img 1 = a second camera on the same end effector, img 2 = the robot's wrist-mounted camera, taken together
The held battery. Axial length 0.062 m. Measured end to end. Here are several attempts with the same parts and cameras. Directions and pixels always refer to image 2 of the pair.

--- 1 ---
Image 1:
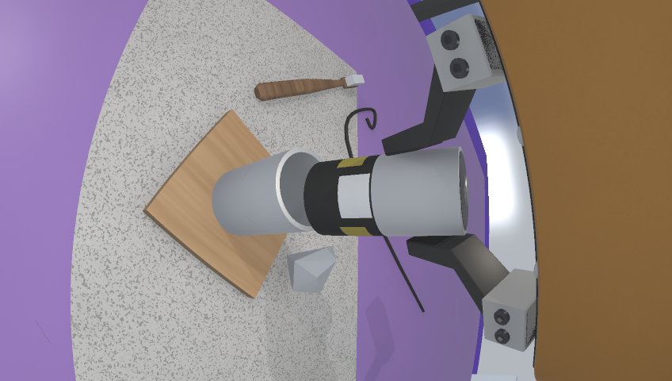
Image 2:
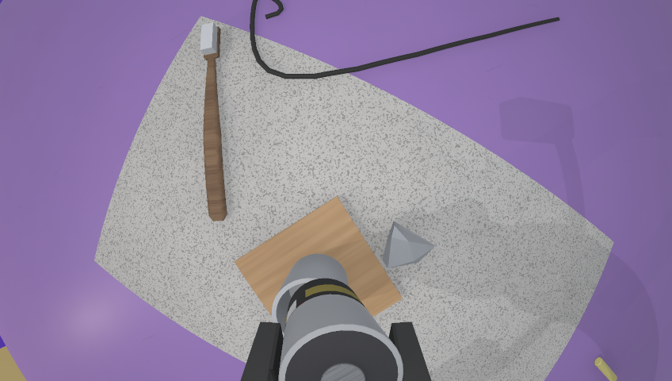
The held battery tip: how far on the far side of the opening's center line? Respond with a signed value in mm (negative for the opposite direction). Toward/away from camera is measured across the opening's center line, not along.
-4.5
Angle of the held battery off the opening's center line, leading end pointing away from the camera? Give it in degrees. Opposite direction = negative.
7

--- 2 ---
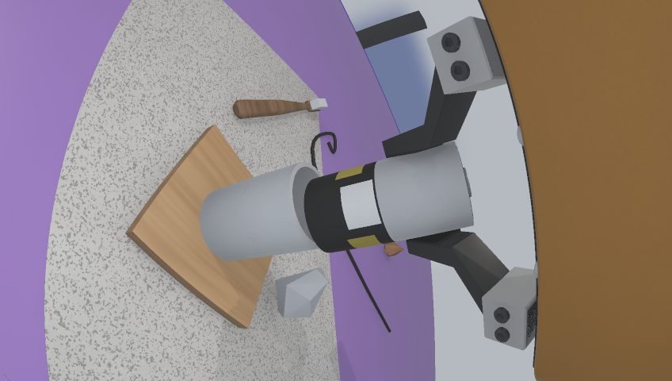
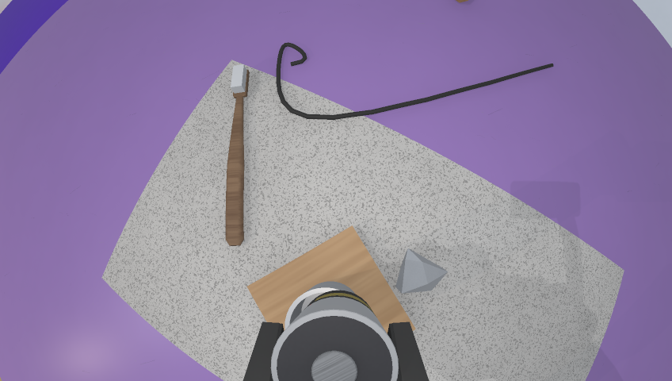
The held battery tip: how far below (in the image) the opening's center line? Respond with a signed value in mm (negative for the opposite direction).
-1.5
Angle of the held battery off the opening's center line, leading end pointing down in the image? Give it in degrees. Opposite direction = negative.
0

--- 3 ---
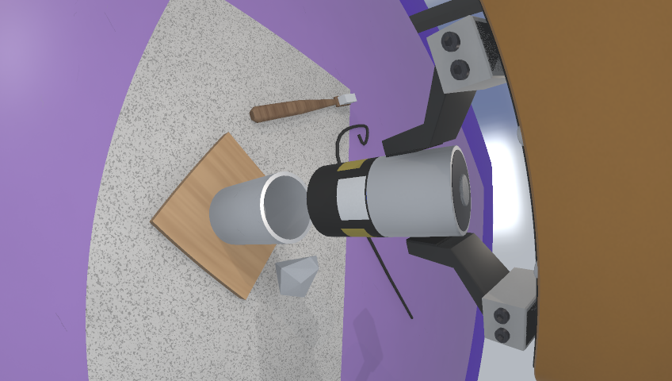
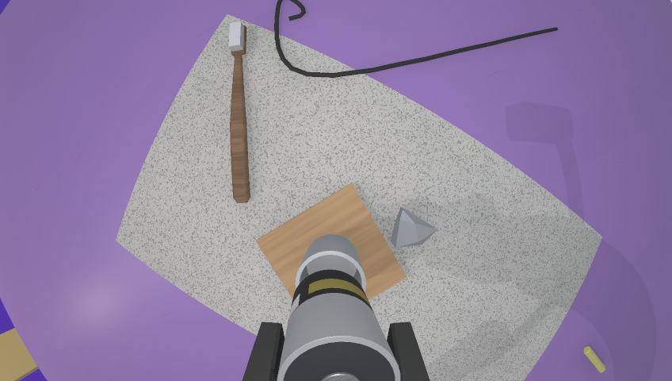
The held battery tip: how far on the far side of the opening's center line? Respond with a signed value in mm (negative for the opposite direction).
-0.3
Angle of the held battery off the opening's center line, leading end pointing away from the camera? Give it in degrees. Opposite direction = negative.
0

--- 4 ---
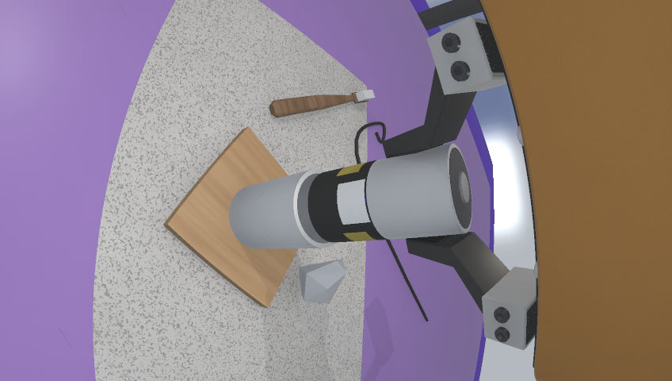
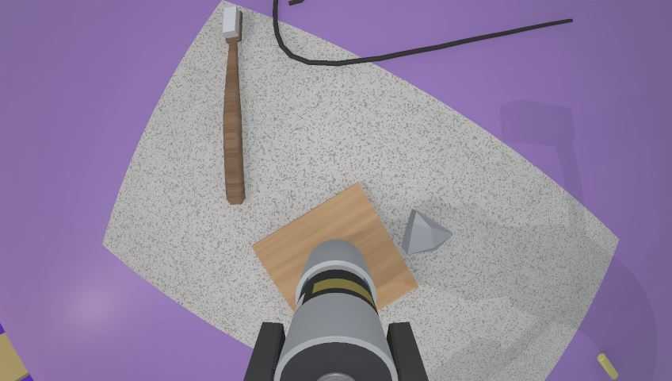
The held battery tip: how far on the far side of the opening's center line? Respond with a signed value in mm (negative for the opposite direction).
0.0
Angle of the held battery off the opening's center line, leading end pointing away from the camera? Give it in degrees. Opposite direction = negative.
0

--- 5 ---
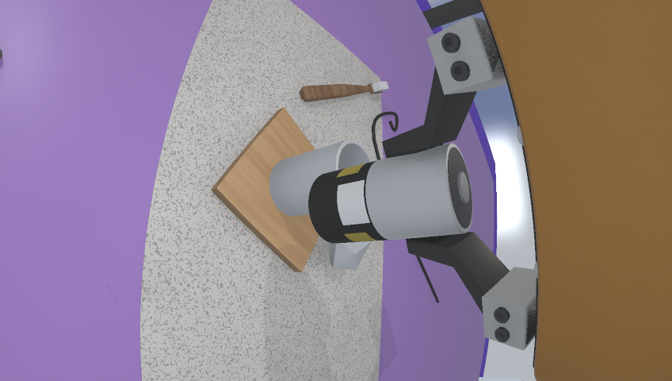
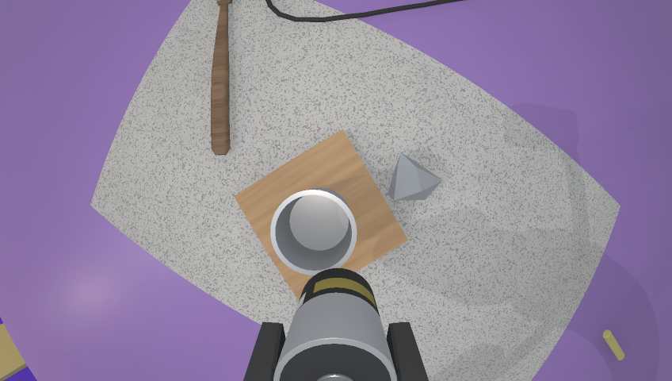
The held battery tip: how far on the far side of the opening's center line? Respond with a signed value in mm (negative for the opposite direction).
29.4
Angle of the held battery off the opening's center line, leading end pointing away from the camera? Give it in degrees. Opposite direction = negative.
-1

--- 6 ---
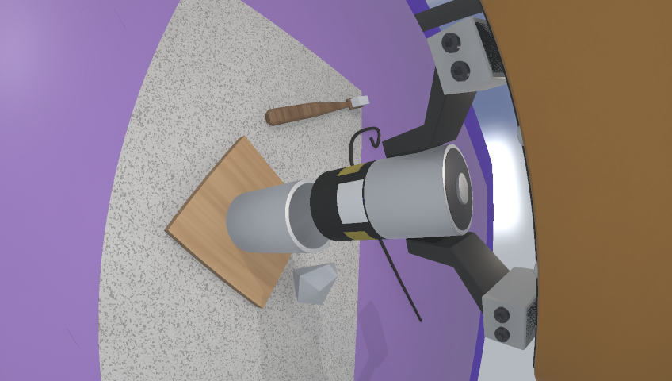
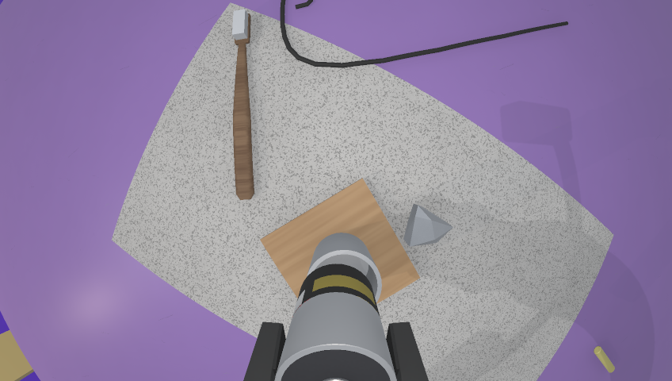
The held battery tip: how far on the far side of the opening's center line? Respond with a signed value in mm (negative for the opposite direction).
-0.4
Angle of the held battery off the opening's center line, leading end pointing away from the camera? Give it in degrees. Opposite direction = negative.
-4
